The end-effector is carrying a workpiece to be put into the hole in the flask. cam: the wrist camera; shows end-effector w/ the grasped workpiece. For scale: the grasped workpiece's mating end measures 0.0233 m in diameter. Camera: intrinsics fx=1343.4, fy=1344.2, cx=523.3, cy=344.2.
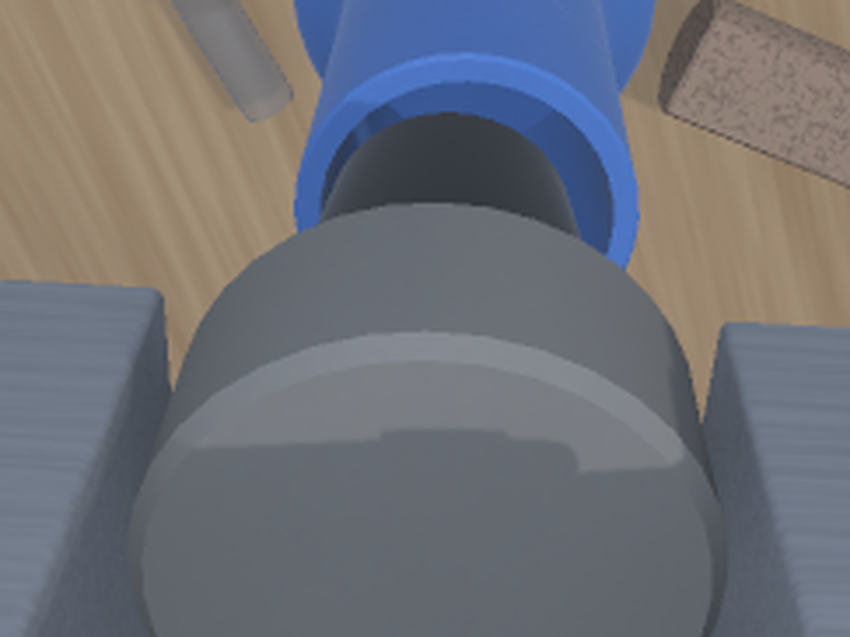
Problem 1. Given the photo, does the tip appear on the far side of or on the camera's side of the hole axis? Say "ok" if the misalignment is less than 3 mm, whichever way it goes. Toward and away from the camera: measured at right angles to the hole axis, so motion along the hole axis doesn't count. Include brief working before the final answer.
Tip at (450, 224), hole at (467, 220)
Gap along the axis ≈ 1.4 mm
Pushed straight in, it lands at (450, 217)
Its miss has a component of 2.3 px towards the camera
Scale that way ≈ 10.9 px/mm
Offset = 2.3 / 10.9 = 0.2 mm
So: ok

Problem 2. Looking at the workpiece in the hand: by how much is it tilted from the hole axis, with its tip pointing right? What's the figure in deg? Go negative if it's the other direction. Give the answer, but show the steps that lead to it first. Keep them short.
Tip at (450, 224)
30 mm back along its center line: (437, 451)
If it were straight, that would be at (437, 451)
The difference has a component of 0.0 px right
At about 16.15 px/mm, that's 0.0 / 16.15 = 0.0 mm
Its rear end leans asin(0.0 / 30) = 0° that way
So: 0
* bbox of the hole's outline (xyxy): [320, 82, 613, 342]
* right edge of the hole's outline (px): (613, 227)
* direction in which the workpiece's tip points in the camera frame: [-0.02, -0.54, 0.84]
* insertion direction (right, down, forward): [-0.02, -0.54, 0.84]
